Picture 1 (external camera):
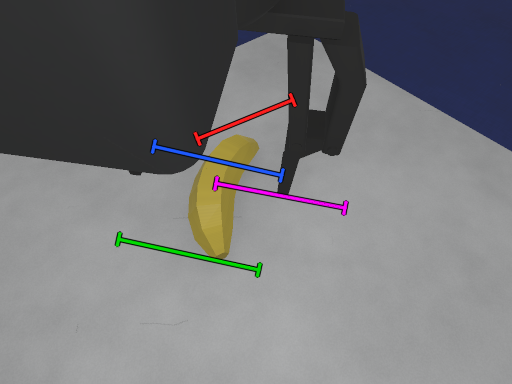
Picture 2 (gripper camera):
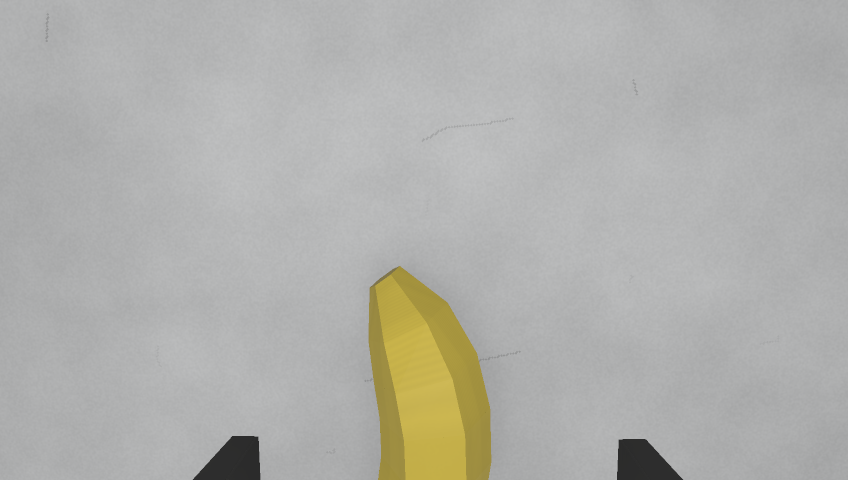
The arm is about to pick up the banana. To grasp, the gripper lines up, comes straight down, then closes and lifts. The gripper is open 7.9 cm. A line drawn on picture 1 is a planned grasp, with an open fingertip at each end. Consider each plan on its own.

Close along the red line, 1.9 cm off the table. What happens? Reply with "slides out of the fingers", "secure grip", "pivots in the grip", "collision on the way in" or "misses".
misses

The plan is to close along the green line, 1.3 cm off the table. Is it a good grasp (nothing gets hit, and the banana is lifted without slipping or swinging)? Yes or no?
No
